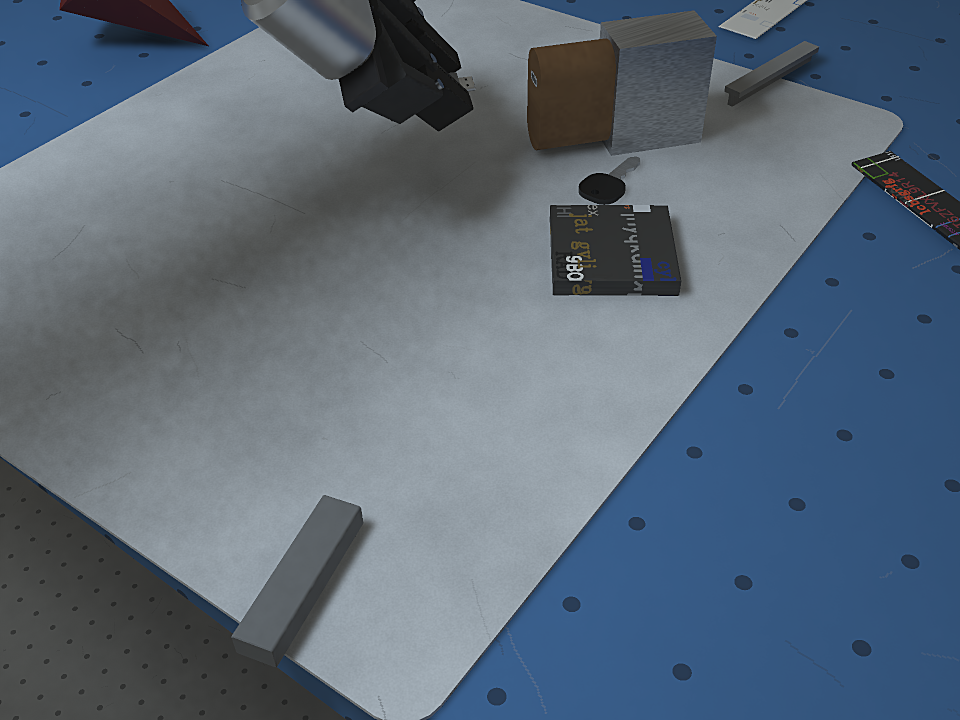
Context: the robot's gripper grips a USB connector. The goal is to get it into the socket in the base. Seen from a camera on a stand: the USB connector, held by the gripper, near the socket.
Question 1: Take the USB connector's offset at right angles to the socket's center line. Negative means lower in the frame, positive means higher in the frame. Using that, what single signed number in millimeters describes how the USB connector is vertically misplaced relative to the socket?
+1.7 mm
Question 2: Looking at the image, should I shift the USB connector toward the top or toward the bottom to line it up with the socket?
Shift it toward the bottom of the image.
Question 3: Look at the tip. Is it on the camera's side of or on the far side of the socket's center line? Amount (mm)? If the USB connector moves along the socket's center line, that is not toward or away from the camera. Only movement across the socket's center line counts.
Camera's side, 0.3 mm
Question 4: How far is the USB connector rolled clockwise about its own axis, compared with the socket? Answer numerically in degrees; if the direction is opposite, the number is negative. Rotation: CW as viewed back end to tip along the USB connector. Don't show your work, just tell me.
17
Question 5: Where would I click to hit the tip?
[473, 83]
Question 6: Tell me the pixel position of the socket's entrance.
[534, 78]
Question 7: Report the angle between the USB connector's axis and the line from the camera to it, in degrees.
79°
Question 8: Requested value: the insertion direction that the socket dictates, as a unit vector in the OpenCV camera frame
[0.97, -0.17, 0.16]
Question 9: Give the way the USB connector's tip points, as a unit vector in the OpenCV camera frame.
[0.97, -0.17, 0.16]
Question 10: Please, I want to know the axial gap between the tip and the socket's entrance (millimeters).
29.3 mm
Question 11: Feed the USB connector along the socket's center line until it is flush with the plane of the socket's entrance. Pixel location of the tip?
[533, 75]
